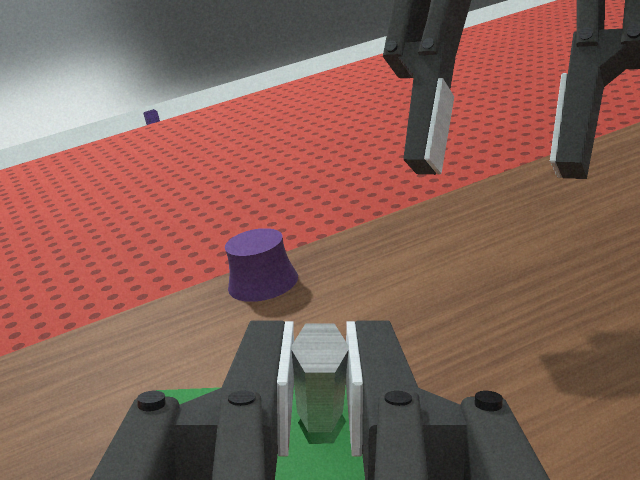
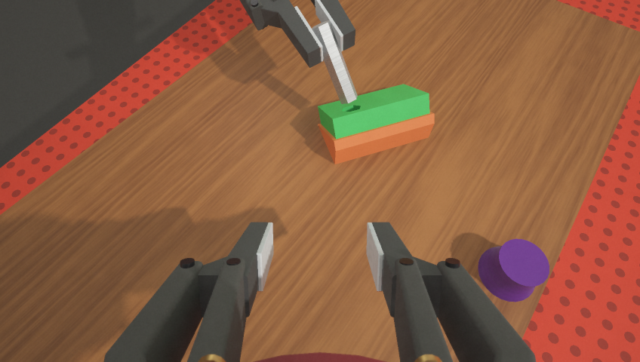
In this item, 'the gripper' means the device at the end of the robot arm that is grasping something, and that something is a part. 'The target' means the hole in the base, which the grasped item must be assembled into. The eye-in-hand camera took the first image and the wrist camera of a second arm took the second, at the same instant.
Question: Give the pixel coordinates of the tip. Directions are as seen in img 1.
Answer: (320, 412)
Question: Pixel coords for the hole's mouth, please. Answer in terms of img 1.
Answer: (321, 422)
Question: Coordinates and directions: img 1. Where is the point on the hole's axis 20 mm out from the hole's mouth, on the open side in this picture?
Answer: (304, 400)
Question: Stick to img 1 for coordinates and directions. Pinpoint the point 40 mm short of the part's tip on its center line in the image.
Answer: (320, 363)
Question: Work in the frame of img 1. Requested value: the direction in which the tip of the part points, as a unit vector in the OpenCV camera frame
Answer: [0.00, 0.48, 0.88]
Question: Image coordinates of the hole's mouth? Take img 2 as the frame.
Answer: (351, 108)
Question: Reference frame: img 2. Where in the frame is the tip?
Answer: (349, 99)
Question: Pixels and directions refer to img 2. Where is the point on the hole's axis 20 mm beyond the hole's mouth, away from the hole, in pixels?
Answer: (347, 78)
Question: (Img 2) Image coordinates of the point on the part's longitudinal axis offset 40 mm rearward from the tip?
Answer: (326, 40)
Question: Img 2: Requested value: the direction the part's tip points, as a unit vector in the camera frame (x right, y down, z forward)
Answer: [0.38, 0.79, 0.48]
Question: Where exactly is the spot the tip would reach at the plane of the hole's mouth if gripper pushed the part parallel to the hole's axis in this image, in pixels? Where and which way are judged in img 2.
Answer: (350, 109)
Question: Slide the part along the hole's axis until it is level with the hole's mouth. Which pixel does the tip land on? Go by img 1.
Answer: (325, 418)
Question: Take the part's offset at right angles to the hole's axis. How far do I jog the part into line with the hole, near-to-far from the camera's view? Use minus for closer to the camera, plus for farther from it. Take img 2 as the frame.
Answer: +1.1 mm
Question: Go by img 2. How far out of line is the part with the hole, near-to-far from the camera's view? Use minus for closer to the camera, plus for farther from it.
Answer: -1.1 mm
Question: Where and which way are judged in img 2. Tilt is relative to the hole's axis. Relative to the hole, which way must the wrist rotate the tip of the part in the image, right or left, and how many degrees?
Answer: Left, 12.3 degrees
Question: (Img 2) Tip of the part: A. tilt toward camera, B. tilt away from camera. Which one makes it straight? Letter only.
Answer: A
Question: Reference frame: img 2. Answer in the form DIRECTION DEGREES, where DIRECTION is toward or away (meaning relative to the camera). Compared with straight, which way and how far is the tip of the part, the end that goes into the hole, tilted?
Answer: away 3.4
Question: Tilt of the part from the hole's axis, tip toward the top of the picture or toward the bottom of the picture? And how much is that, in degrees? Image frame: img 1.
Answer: Up, 0.9°
